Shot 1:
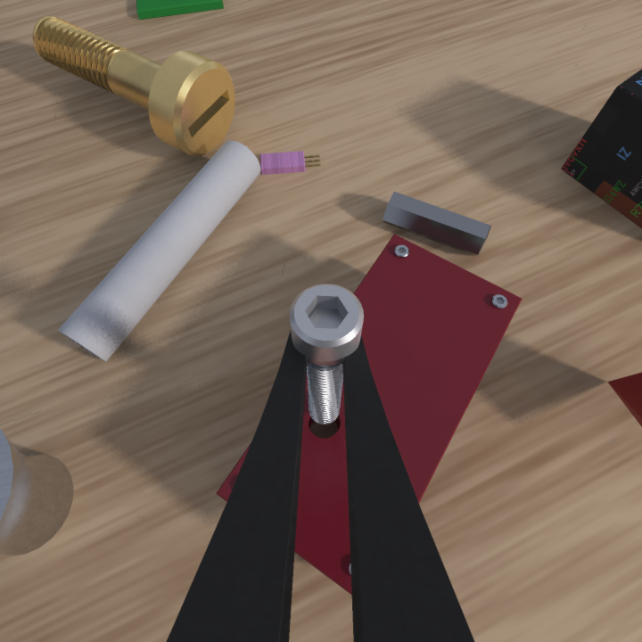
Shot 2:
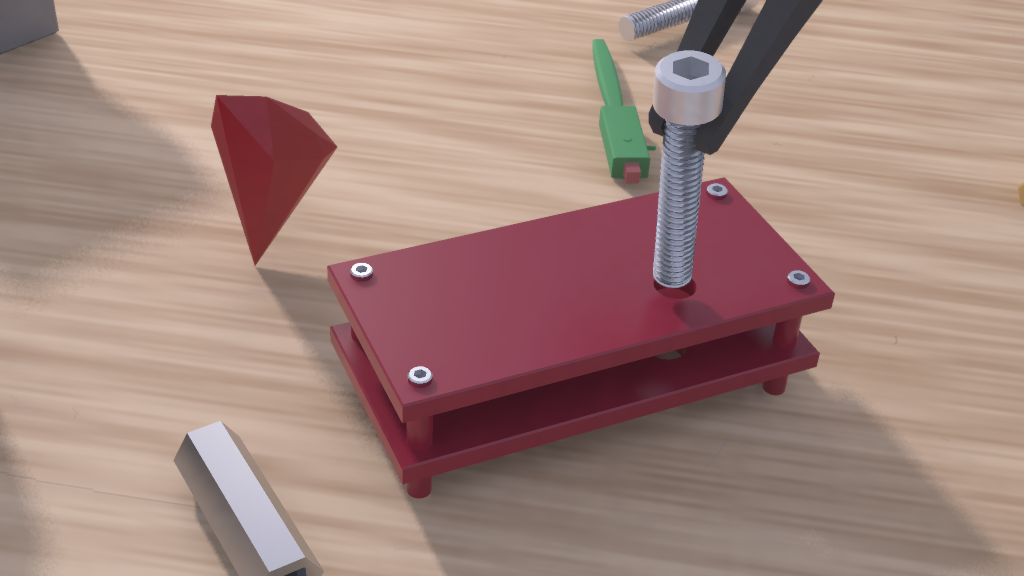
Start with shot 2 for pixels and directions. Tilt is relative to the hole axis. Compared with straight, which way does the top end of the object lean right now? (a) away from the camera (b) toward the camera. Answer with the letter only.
b
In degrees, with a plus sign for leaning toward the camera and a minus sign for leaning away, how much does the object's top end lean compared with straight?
+6°
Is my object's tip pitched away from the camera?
Yes.
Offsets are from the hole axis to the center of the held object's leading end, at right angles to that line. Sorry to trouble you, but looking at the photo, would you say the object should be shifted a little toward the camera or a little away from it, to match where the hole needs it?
away
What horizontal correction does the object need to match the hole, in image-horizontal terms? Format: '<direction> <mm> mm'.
right 0.8 mm
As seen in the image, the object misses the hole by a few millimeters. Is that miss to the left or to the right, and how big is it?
To the left, 0.8 mm
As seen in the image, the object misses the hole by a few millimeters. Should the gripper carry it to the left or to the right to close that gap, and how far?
To the right, 0.8 mm
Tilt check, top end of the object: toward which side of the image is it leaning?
Left
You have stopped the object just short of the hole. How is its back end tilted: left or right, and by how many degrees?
Left, 3°
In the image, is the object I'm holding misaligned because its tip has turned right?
Yes
